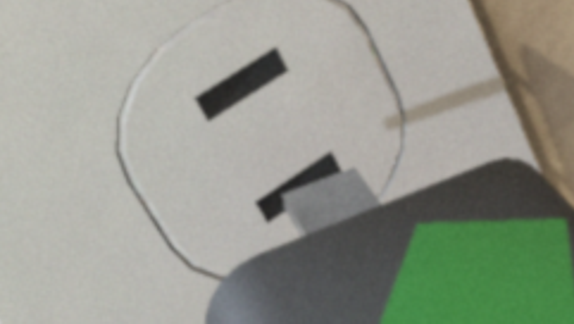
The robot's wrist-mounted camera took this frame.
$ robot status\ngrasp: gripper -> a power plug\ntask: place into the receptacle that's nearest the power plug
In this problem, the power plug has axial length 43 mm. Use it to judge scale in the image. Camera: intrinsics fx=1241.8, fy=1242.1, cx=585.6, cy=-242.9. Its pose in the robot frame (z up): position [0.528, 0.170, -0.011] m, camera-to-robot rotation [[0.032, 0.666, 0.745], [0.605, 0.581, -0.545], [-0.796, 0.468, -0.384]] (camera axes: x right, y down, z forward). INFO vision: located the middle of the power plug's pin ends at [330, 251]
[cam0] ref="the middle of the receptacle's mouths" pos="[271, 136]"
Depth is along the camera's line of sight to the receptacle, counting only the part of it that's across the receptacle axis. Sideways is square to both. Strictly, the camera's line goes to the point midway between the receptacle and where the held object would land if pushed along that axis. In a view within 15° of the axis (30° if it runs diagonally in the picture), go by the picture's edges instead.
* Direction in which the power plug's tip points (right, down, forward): [-0.49, -0.18, 0.85]
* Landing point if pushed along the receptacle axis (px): [302, 206]

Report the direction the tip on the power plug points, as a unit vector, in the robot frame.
[0.50, -0.86, -0.02]

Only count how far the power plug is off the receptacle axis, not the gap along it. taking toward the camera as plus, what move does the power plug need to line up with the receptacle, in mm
+8.4 mm

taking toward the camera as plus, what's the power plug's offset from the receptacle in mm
-8.4 mm

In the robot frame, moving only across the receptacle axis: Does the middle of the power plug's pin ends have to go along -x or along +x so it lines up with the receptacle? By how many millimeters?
-x, 7.7 mm

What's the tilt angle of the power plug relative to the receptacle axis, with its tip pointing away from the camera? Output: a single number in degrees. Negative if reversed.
6.3

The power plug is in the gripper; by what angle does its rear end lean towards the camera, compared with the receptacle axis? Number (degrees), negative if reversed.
6.3

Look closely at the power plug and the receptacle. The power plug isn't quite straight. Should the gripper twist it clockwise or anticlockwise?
anticlockwise

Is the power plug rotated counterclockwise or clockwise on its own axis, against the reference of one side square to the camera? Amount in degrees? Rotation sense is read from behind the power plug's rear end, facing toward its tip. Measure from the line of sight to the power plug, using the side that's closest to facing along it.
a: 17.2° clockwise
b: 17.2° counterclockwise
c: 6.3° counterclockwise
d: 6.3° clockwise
a

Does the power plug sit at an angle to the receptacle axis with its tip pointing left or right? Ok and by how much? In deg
Right, 0.8°

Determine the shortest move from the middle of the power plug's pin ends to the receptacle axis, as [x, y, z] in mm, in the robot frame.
[-7.7, -3.4, -0.6]
